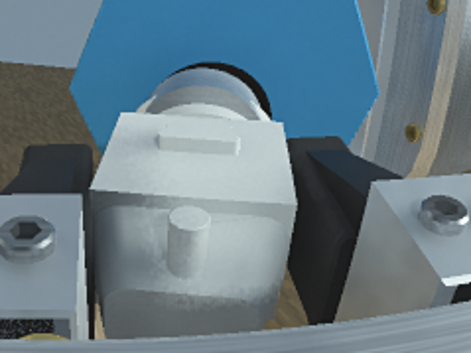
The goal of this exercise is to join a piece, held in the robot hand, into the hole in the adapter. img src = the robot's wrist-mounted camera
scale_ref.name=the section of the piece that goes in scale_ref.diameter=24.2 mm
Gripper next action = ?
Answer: Tilt the piece's tail end 7 degrees right, pivoting on its tip. Shift the piece 1.2 mm right and 2.8 mm farther from the camera. Then guide it straight in.
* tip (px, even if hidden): (203, 123)
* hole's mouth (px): (208, 122)
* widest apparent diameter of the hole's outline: 127 px
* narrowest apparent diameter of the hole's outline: 114 px
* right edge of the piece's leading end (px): (259, 115)
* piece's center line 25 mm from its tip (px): (196, 189)
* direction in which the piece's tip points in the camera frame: [0.19, -0.40, 0.90]
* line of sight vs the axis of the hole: 26 degrees
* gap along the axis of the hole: 5.6 mm
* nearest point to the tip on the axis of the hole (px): (211, 134)
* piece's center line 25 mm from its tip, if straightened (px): (214, 190)
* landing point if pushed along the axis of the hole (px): (201, 111)
